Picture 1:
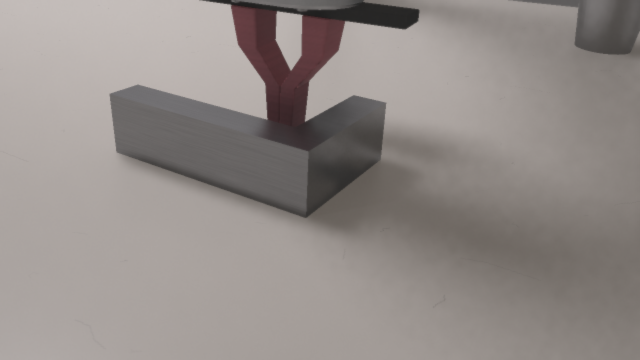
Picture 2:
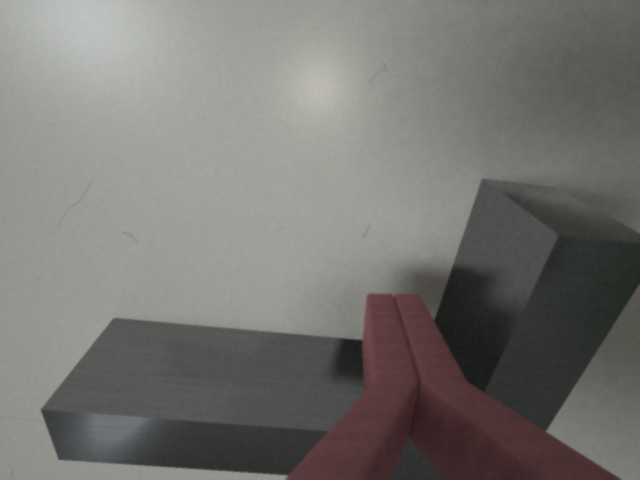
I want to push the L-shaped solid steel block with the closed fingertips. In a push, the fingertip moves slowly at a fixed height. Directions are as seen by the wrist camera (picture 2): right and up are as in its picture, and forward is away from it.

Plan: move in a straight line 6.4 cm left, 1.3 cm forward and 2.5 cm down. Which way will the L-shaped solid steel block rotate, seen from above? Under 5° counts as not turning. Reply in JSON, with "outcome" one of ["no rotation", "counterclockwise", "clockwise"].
{"outcome": "counterclockwise"}
